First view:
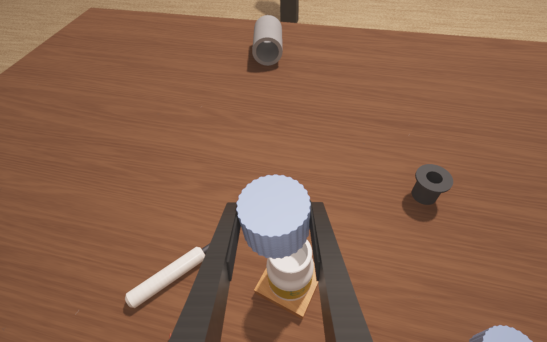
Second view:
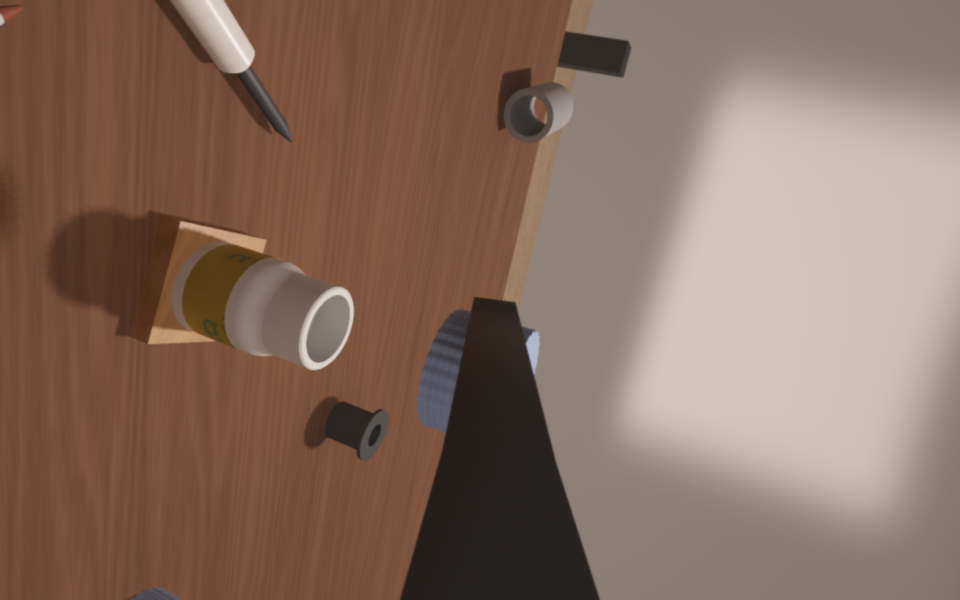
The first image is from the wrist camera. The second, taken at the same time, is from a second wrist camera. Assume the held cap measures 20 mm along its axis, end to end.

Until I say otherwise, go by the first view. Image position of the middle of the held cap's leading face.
(276, 227)
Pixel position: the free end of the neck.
(289, 251)
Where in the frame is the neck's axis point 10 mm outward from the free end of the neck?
(289, 243)
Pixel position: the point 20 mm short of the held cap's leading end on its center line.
(273, 203)
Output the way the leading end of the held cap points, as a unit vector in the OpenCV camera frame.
[0.07, 0.64, 0.76]
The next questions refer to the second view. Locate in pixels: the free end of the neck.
(329, 329)
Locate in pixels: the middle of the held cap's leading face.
(444, 366)
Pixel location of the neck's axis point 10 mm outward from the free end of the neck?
(358, 339)
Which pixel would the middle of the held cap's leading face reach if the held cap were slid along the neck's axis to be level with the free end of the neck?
(314, 320)
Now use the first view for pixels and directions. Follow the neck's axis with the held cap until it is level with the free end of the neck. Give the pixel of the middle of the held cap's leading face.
(278, 262)
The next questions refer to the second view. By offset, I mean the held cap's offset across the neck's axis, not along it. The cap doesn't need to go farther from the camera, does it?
Yes, it does.
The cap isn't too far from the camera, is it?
No, it isn't.
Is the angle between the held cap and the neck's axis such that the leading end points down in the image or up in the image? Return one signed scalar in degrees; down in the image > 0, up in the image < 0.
1.8
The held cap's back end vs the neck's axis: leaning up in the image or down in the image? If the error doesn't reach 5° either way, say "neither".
neither
